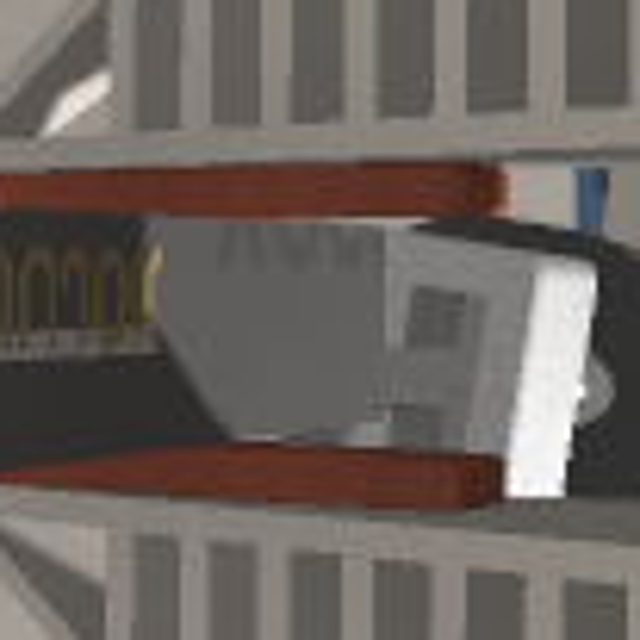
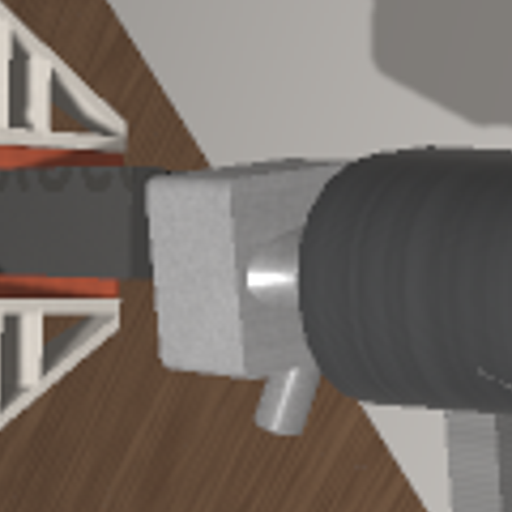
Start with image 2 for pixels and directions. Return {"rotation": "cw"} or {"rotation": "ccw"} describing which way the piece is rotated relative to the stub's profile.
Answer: {"rotation": "ccw"}
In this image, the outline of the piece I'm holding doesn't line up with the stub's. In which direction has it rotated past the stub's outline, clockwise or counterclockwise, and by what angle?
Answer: Counterclockwise, 9°.
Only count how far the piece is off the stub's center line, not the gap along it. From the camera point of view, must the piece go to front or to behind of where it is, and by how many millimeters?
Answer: To behind, 2 mm
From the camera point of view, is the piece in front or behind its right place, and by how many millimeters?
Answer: In front, 2 mm
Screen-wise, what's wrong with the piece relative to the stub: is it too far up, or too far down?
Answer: It's too far down on the screen.
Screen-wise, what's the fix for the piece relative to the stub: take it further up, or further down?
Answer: Take it further up on the screen.
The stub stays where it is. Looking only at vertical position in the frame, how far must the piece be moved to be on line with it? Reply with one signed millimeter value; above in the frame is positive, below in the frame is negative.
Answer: +3 mm
